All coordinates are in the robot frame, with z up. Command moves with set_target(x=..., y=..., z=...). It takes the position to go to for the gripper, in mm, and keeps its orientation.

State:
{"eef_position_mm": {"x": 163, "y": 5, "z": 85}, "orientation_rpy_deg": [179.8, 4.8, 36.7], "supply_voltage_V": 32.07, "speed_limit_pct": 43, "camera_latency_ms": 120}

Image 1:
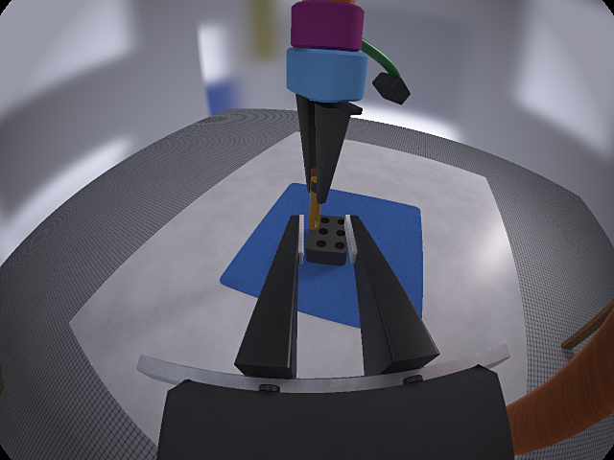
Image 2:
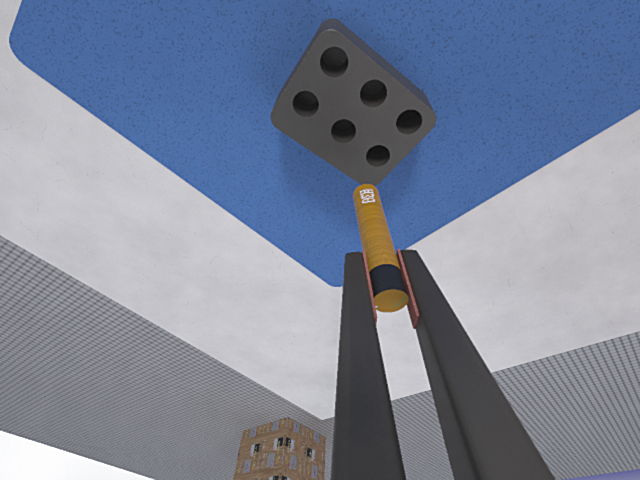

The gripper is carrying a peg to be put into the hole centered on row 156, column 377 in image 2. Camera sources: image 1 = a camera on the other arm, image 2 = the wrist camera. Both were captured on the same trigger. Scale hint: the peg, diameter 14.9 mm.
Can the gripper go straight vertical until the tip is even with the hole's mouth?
set_target(x=163, y=5, z=54)
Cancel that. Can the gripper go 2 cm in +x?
set_target(x=183, y=5, z=85)
